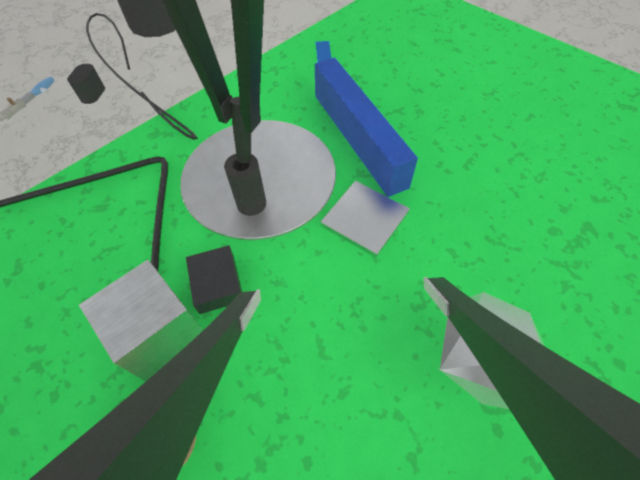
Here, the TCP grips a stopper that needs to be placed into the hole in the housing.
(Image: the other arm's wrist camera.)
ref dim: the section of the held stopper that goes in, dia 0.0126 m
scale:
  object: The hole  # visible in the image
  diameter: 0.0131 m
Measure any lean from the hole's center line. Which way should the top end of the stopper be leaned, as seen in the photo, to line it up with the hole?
Left

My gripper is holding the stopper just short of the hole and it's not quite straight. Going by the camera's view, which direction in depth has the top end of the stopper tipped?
Away from the camera

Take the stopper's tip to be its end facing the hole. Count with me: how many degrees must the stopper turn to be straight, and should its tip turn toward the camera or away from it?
14 degrees, away from the camera.

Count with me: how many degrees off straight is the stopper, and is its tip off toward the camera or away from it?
14 degrees, toward the camera.

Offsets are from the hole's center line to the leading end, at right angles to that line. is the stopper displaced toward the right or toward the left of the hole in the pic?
toward the right

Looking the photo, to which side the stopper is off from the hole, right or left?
Right

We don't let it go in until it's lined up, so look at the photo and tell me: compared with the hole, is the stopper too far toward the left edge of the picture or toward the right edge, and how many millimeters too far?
Toward the right edge, 3 mm

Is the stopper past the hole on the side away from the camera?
Yes

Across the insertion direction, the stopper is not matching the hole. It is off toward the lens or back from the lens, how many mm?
Back from the lens, 2 mm.

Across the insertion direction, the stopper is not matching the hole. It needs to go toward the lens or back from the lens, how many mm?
Toward the lens, 2 mm.
